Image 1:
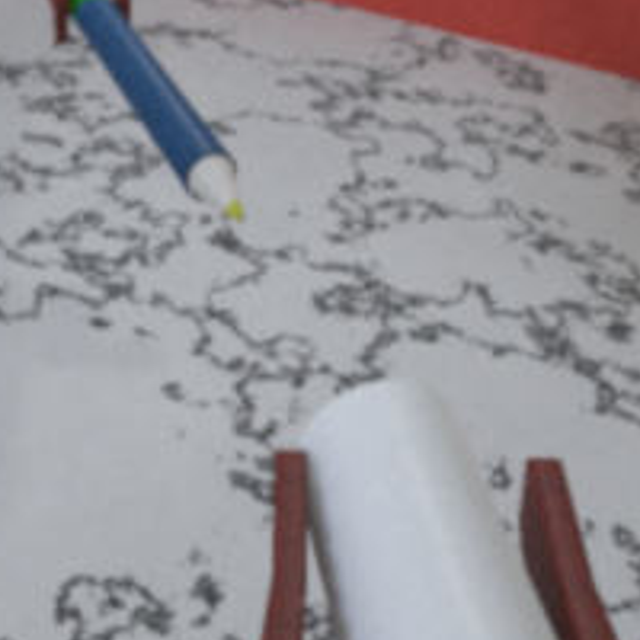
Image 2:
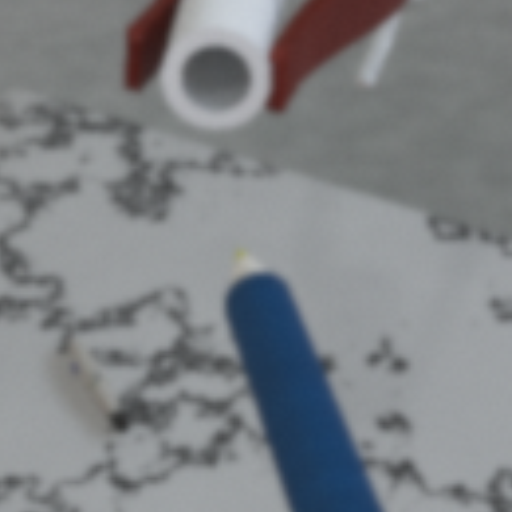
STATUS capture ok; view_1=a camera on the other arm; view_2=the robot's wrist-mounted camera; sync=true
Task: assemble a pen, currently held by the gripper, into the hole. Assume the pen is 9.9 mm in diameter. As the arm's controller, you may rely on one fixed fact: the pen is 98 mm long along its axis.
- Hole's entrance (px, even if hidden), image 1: (377, 450)
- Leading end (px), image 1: (241, 219)
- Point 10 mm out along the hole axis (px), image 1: (356, 390)
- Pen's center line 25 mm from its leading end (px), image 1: (189, 146)
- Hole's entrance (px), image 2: (215, 78)
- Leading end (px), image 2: (239, 252)
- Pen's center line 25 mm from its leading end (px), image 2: (273, 345)
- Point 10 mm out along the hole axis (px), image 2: (212, 99)
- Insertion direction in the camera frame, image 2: [0.02, -0.29, 0.96]
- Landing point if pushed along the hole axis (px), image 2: (253, 107)
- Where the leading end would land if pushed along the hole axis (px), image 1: (315, 492)
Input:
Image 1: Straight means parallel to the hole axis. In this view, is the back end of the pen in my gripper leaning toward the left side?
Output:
Yes
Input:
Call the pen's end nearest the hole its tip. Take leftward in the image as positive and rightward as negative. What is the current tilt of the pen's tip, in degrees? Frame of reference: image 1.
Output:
-13°
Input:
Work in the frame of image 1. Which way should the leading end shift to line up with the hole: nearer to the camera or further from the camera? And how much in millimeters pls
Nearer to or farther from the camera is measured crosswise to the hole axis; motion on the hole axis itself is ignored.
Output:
3.0 mm nearer
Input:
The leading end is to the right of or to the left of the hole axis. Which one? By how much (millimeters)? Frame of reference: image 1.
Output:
8.6 mm left
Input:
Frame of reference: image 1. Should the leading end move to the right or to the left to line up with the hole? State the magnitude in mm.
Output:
8.6 mm right
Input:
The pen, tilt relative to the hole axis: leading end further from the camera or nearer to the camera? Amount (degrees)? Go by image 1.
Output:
3° further
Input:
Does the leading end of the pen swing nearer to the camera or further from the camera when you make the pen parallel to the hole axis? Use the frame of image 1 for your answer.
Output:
Nearer
